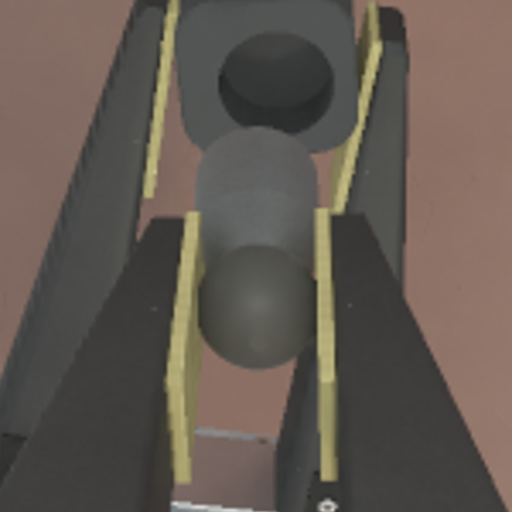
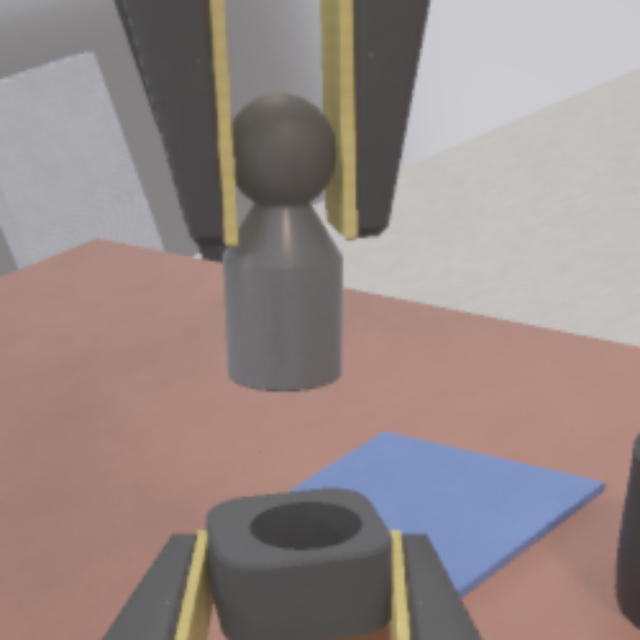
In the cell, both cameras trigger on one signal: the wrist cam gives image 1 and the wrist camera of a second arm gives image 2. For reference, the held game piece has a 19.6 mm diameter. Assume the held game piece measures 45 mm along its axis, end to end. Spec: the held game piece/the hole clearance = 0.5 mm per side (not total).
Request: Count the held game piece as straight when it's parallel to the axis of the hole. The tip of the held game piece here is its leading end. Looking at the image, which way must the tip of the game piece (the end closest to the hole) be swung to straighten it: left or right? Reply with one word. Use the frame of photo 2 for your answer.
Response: right
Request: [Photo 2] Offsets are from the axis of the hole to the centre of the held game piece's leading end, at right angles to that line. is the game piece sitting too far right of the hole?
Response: no
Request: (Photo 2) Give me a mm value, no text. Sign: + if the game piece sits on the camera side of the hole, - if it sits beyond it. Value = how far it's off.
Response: 3
